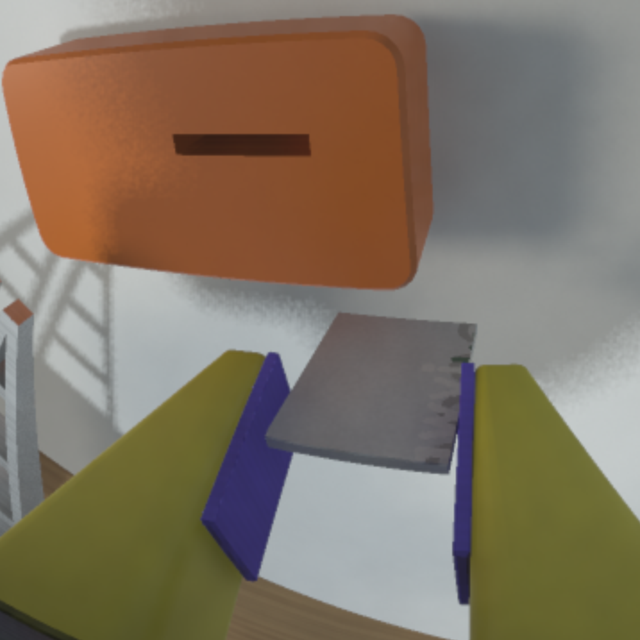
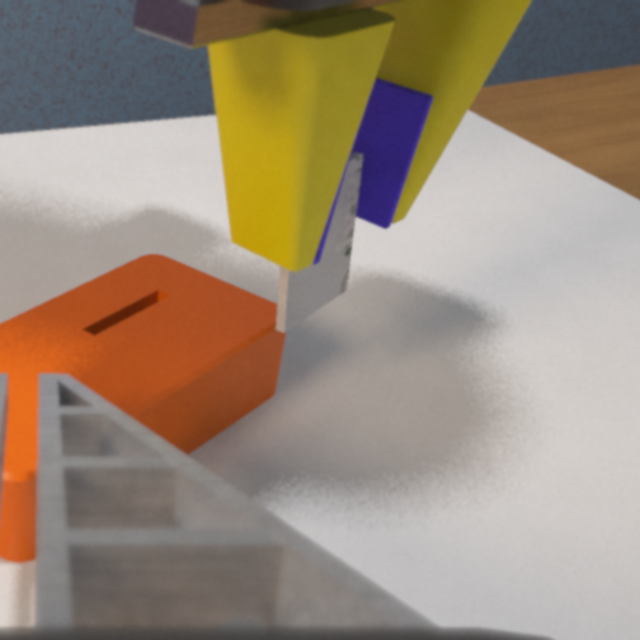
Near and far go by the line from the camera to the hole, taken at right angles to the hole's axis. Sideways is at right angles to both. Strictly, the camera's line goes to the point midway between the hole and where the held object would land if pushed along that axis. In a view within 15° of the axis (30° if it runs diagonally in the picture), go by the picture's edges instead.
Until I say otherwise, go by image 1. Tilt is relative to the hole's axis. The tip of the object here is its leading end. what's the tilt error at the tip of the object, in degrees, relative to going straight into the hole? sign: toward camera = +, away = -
-2°

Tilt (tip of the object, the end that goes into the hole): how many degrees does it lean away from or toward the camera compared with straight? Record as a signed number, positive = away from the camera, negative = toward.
2°

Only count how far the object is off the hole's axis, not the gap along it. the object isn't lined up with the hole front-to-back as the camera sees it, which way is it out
back, away from the camera

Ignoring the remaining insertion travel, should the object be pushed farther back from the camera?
No.

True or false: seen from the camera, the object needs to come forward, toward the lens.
True

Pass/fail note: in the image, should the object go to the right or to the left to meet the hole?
To the left

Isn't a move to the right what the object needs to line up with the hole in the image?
No

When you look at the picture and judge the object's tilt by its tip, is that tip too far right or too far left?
The tip is too far right.

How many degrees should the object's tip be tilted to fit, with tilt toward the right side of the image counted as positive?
-5°
